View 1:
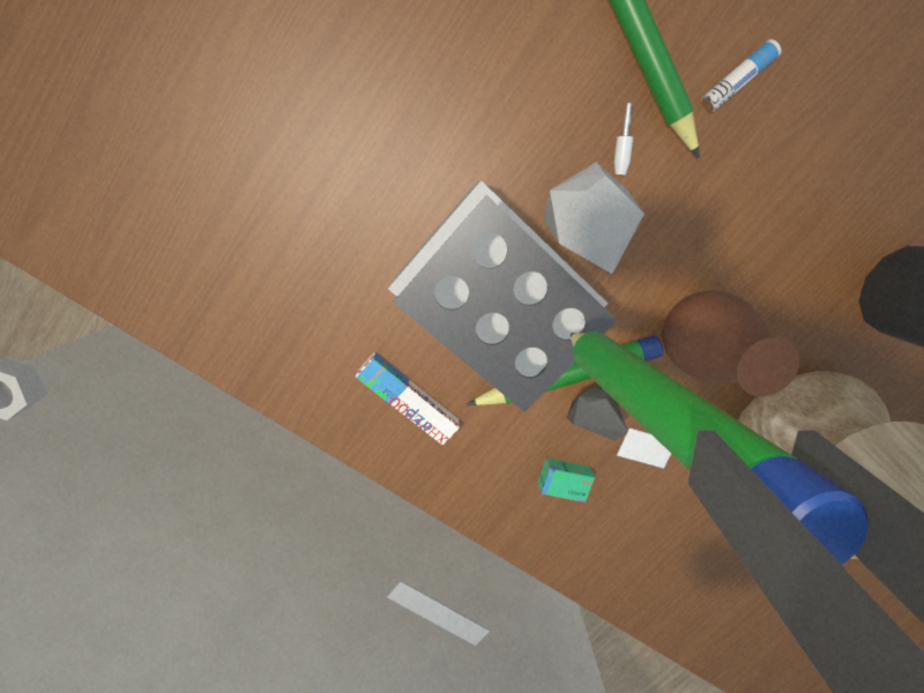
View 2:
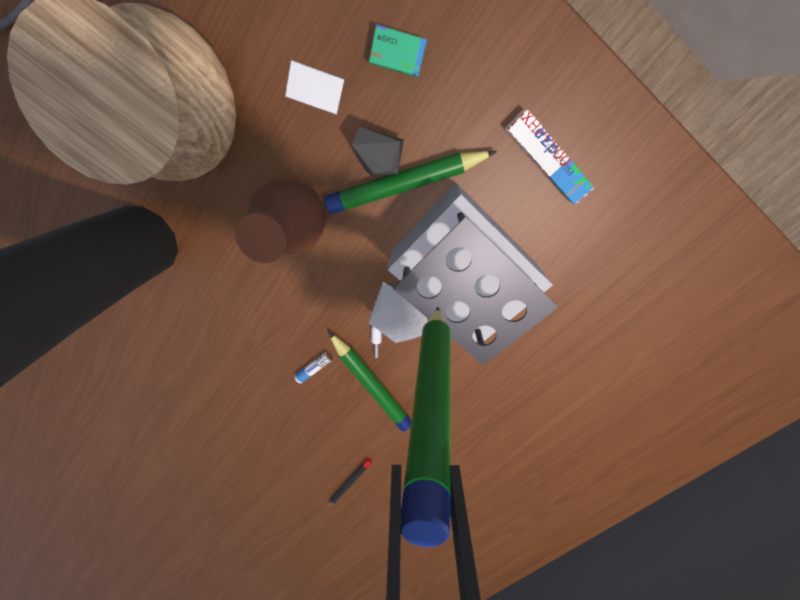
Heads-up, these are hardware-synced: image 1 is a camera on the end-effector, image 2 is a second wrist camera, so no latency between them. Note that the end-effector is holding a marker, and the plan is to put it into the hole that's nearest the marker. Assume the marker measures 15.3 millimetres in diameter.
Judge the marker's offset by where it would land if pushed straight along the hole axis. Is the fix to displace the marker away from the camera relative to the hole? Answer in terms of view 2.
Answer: No

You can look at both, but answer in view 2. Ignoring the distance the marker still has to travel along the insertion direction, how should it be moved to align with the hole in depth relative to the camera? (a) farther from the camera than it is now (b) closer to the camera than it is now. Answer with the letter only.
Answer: b

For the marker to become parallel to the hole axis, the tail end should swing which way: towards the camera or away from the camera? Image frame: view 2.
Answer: Towards

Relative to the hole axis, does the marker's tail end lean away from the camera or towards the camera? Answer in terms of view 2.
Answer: Away
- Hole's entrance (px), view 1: (569, 324)
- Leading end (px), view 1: (571, 334)
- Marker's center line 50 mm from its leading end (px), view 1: (618, 371)
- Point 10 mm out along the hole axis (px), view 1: (574, 330)
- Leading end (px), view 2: (437, 308)
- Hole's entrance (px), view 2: (429, 287)
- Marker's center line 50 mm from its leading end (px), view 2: (434, 360)
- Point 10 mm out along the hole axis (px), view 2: (429, 294)
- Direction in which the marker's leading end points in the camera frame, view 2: [0.12, -0.48, 0.87]
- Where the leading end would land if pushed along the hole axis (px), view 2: (436, 291)
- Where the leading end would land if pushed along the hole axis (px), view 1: (559, 319)

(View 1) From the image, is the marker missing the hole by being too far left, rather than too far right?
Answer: Yes
